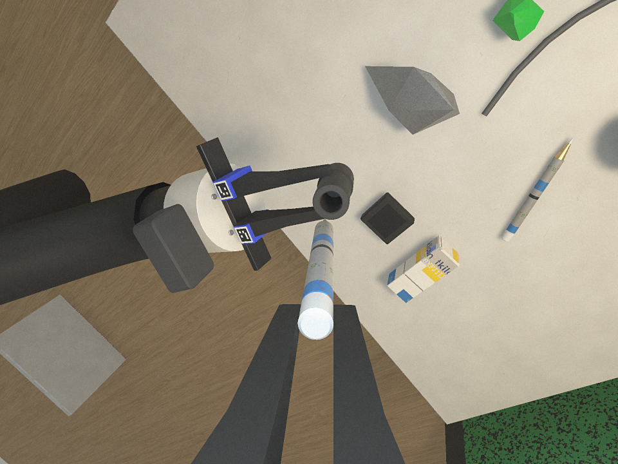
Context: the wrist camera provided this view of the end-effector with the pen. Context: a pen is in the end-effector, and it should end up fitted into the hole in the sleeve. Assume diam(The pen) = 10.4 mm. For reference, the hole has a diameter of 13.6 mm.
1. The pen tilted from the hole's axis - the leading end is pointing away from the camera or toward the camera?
Away
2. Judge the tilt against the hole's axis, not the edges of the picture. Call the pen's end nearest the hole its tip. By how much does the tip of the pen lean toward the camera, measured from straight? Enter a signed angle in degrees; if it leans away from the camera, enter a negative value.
-6°
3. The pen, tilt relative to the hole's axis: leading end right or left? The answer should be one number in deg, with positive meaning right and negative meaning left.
-3
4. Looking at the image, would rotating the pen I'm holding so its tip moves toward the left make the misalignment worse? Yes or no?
Yes
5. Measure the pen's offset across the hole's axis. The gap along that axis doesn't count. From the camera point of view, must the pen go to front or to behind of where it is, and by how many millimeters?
To front, 10 mm
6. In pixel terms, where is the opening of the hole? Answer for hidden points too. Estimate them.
(330, 202)
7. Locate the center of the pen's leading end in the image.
(325, 219)
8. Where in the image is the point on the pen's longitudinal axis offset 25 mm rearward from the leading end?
(324, 230)
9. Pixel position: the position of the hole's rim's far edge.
(327, 212)
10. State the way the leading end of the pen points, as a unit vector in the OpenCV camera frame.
[0.06, -0.27, 0.96]
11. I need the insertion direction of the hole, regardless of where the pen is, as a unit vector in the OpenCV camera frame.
[0.13, -0.35, 0.93]
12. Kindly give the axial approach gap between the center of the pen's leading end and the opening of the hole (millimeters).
6 mm
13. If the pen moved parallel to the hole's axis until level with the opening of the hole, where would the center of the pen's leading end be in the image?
(325, 217)
